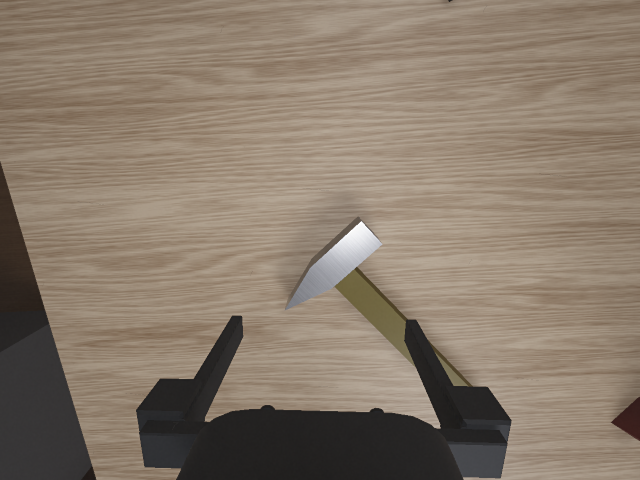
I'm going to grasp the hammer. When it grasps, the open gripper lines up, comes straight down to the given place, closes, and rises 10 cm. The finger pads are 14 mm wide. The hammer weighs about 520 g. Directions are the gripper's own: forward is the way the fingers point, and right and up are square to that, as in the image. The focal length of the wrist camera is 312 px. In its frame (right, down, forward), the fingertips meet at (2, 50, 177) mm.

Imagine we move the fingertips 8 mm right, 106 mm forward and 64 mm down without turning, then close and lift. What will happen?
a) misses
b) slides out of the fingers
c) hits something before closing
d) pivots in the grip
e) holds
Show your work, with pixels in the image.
Open fingertips: (283, 329) and (380, 332)
Their height above the table: 17 mm
Way in: a finger hits the hammer at (381, 333).
Answer: c

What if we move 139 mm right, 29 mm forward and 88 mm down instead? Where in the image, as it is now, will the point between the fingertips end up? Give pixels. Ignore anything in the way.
(514, 422)

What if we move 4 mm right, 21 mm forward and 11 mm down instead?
(329, 327)
